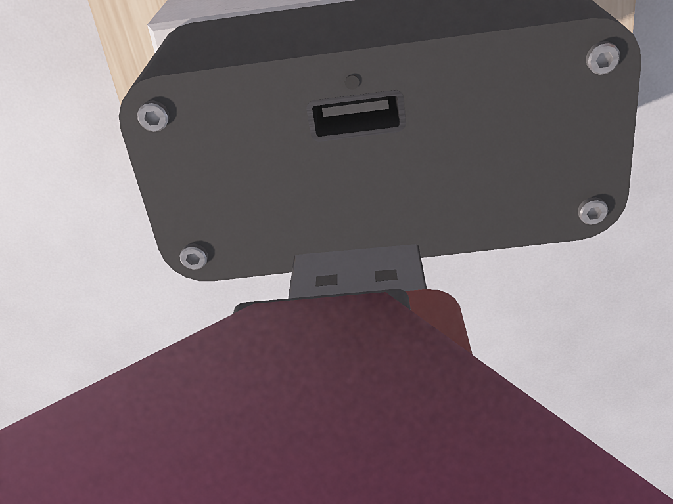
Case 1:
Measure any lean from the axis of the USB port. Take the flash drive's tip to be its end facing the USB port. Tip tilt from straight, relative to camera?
5° away from the camera.

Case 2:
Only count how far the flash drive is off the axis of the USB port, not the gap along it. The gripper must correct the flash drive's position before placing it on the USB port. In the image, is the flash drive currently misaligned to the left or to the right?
To the left

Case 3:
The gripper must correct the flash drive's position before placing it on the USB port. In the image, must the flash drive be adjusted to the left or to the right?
To the right
